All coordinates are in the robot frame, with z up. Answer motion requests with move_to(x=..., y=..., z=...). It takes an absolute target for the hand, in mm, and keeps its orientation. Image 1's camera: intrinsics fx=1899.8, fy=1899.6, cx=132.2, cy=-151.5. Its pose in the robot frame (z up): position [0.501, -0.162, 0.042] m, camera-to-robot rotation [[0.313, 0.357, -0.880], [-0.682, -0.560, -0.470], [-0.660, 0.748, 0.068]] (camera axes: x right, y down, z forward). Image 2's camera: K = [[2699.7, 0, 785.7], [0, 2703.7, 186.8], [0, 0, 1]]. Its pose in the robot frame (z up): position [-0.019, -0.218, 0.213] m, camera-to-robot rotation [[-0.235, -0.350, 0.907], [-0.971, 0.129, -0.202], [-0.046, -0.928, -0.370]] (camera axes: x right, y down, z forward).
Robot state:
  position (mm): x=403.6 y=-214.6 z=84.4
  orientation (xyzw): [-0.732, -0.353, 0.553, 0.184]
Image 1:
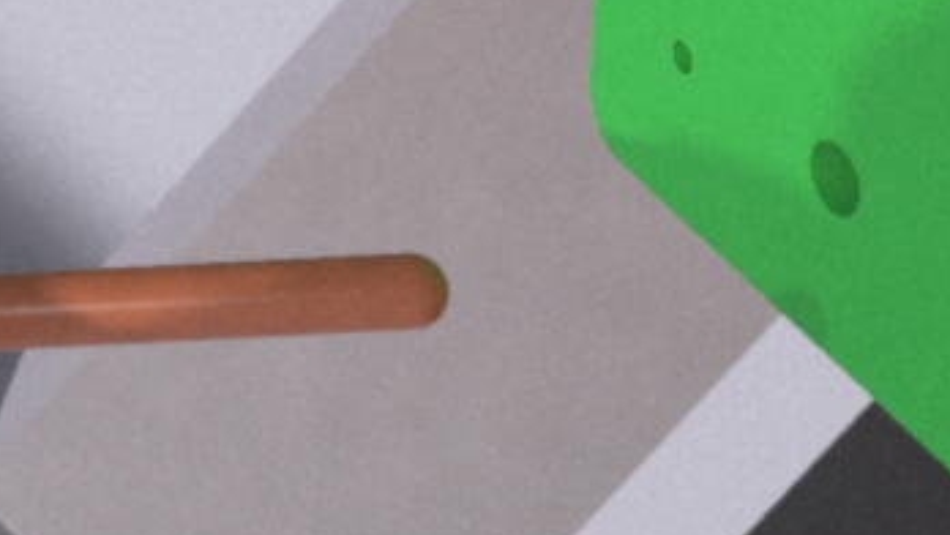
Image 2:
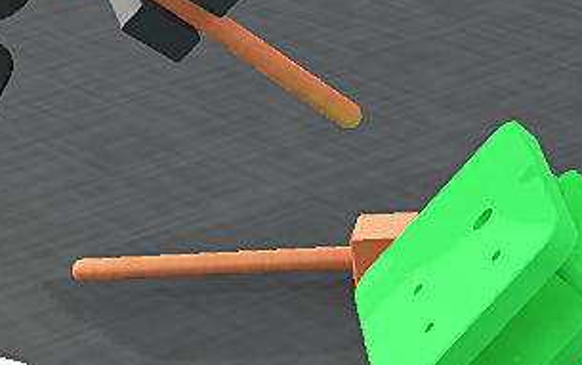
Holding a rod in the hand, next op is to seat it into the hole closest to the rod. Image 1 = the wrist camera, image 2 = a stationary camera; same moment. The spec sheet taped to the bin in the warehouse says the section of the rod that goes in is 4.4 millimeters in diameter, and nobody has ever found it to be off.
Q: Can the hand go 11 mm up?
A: move_to(x=403.6, y=-214.6, z=95.4)
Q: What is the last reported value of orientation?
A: [-0.732, -0.353, 0.553, 0.184]
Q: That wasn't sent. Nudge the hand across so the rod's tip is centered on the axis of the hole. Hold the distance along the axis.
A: move_to(x=401.6, y=-215.2, z=84.9)
